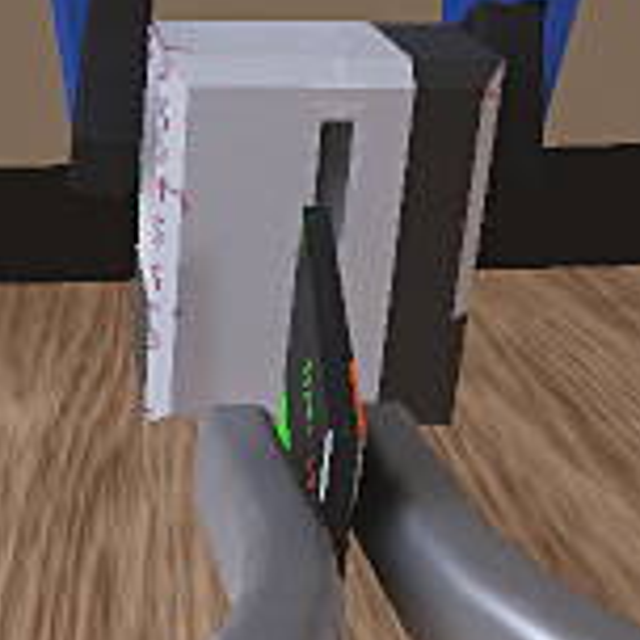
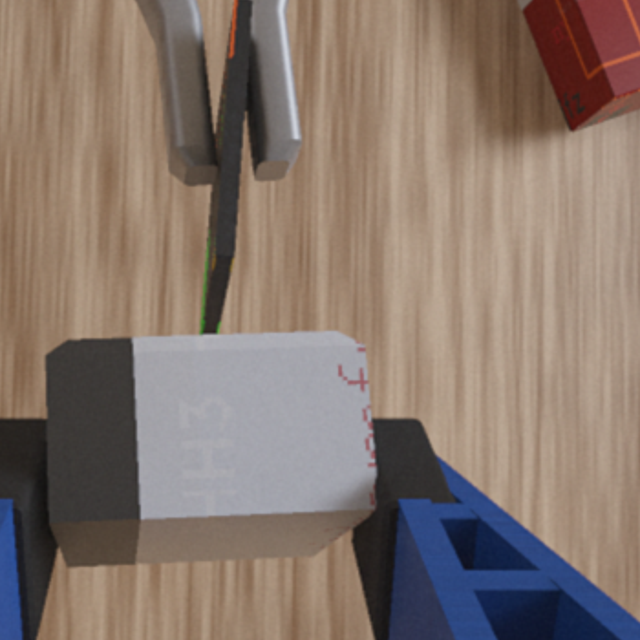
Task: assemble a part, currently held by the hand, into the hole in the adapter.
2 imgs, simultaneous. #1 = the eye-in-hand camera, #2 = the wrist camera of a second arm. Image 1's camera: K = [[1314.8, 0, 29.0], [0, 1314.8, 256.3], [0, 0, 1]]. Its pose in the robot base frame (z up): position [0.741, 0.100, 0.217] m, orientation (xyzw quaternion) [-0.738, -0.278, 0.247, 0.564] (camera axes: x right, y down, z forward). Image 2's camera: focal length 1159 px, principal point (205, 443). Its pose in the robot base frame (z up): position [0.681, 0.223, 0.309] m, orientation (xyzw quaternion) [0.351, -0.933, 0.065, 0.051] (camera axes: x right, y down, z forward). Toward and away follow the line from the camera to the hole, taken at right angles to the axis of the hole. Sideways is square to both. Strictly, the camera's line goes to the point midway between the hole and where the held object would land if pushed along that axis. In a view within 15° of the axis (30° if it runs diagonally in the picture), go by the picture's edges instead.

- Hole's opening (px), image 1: (324, 254)
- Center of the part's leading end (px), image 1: (301, 334)
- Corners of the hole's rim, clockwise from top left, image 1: (321, 120), (354, 120), (327, 378), (297, 378)
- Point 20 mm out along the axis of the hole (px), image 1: (379, 352)
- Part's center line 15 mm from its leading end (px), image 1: (310, 436)
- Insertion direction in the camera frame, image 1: [0.00, -0.37, 0.93]
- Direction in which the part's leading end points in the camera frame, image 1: [0.14, -0.45, 0.88]
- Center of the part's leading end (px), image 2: (215, 306)
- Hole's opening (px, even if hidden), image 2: (189, 378)
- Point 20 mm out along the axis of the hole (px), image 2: (180, 204)
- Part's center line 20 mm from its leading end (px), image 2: (226, 150)
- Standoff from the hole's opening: 9.3 mm
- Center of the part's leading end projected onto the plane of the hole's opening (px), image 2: (219, 386)
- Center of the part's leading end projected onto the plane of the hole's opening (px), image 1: (281, 291)
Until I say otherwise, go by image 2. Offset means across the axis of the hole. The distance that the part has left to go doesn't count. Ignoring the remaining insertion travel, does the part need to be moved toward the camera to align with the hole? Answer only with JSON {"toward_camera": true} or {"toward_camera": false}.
{"toward_camera": true}
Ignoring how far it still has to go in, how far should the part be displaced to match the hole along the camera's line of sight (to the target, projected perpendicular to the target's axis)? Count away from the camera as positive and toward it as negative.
-3.9 mm
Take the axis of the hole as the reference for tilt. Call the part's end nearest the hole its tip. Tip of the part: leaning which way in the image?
Left
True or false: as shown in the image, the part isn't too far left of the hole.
True
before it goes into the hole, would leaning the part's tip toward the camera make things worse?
yes
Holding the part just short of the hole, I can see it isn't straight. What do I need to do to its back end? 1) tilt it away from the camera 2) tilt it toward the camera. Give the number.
2
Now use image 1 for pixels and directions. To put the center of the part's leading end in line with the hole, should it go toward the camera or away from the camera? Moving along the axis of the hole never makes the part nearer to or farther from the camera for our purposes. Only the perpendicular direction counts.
Toward
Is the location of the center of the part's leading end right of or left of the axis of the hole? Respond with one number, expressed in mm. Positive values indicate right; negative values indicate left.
-4.9
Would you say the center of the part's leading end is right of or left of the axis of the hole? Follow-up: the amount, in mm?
4.9 mm left
